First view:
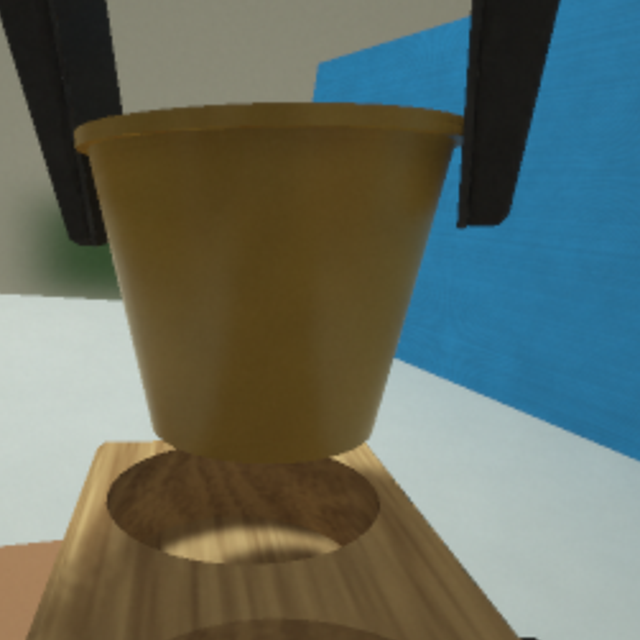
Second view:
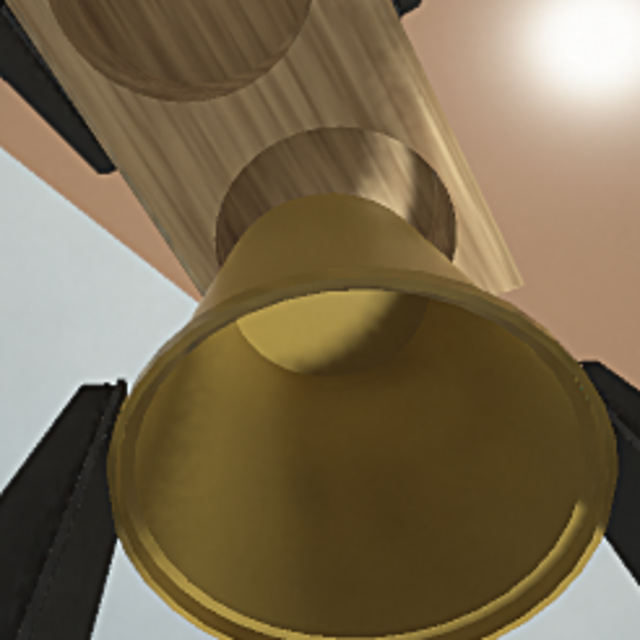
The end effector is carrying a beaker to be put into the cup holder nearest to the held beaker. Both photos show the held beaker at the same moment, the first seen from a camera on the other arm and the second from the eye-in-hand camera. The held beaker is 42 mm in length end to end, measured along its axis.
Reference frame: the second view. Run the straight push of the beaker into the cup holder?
Yes. It's lined up and straight, so push it straight in.
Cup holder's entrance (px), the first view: (241, 490)
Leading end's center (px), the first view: (260, 420)
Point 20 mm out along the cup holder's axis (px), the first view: (242, 374)
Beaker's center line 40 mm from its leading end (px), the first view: (266, 154)
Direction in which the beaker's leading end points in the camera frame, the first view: [0.01, 0.94, 0.34]
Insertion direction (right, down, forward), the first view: [0.01, 0.94, 0.34]
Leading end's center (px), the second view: (328, 290)
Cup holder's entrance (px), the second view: (335, 242)
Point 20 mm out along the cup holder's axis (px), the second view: (345, 300)
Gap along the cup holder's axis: 0.012 m
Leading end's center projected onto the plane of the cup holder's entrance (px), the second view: (324, 258)
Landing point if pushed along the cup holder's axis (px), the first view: (259, 485)
